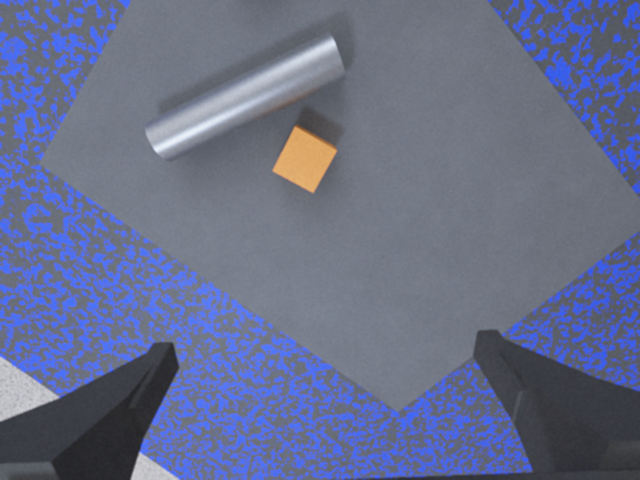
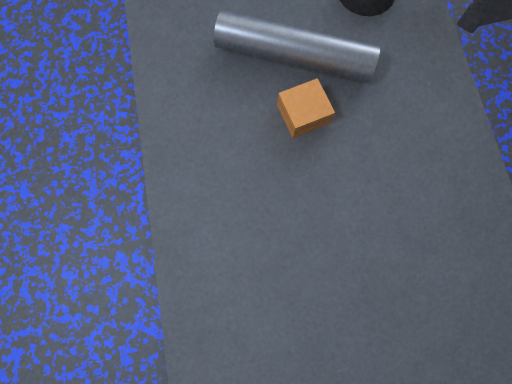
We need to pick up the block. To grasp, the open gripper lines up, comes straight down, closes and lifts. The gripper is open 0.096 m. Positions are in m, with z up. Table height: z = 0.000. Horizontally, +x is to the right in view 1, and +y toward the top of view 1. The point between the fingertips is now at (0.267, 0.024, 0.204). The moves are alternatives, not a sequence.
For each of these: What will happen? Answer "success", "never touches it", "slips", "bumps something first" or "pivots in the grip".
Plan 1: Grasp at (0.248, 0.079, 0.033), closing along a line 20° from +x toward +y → never touches it
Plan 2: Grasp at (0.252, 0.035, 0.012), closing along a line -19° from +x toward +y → success
